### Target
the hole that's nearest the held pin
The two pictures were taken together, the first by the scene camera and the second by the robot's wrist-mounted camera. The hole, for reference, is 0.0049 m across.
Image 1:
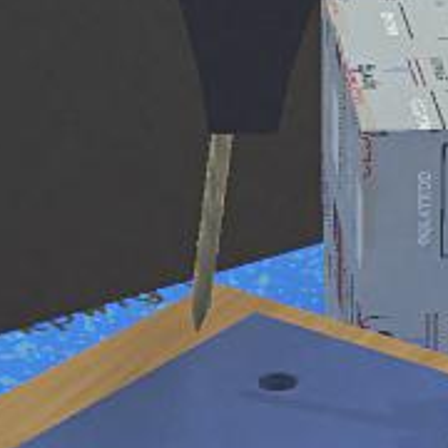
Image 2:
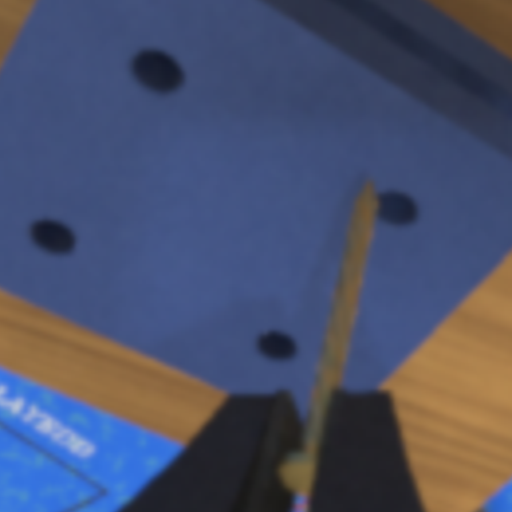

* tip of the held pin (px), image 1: [197, 331]
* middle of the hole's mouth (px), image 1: [277, 380]
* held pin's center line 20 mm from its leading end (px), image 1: [216, 178]
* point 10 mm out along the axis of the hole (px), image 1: [276, 305]
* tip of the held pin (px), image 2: [371, 179]
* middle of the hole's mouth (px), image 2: [394, 210]
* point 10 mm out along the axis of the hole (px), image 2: [382, 267]
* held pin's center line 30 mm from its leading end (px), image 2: [320, 419]
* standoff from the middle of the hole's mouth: 7 mm
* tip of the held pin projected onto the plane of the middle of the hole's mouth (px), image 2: [380, 140]
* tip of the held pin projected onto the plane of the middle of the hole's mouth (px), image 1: [199, 383]
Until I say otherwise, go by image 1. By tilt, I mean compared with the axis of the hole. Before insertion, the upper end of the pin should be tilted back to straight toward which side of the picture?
Left
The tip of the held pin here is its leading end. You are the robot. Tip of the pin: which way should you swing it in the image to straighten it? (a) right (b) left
a
